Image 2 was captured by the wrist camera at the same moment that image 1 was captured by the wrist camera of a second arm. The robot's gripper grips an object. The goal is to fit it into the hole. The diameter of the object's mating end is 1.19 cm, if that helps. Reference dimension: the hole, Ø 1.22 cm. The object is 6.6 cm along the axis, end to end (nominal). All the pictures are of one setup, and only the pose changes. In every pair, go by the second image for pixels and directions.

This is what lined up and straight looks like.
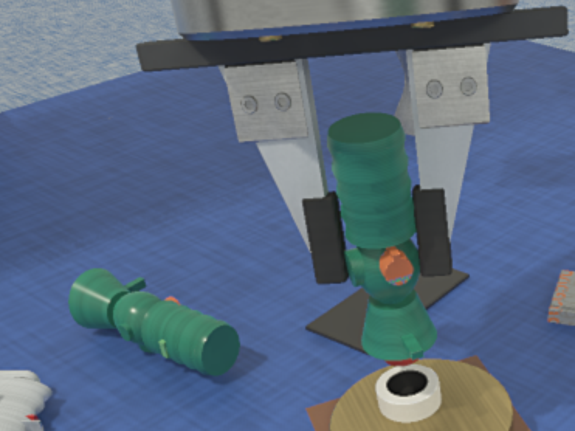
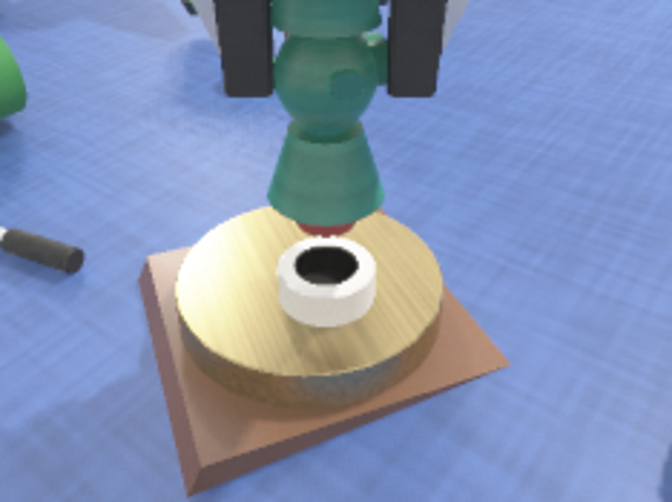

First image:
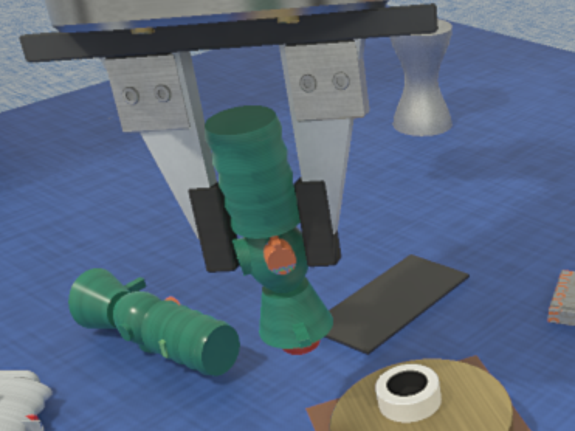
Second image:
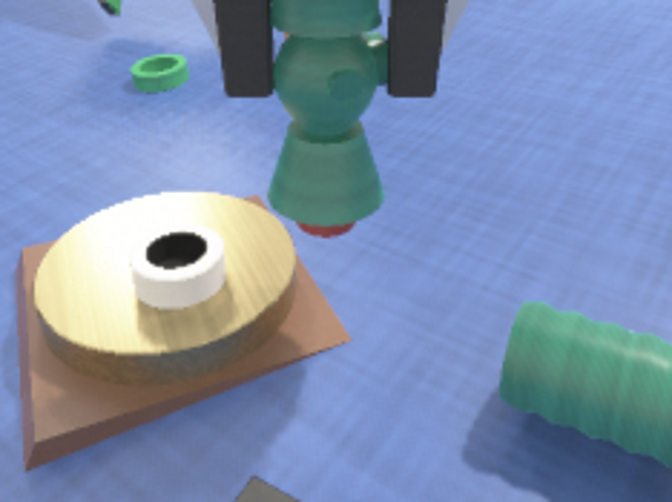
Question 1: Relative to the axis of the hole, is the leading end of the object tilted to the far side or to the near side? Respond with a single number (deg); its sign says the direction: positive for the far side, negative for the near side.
0
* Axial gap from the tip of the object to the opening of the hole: 1.17 cm
